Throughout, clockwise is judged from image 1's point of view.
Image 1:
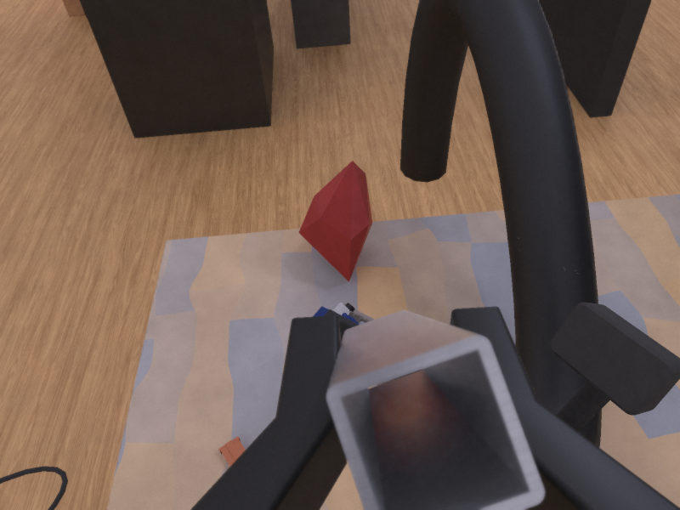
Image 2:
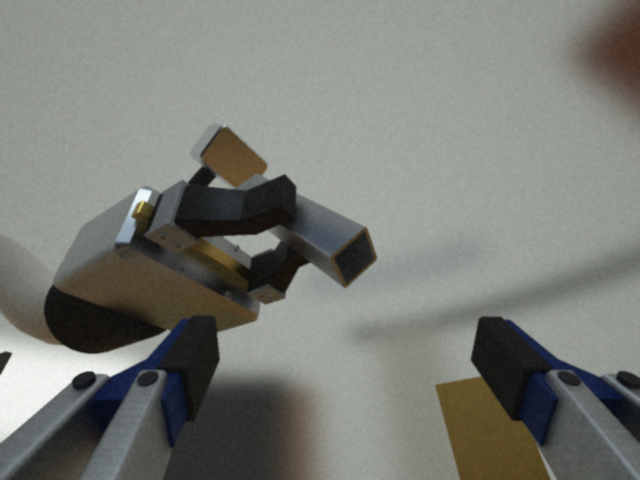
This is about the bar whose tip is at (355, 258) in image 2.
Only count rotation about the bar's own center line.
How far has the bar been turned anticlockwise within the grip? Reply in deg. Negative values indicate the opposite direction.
16
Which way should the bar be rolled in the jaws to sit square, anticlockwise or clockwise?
clockwise
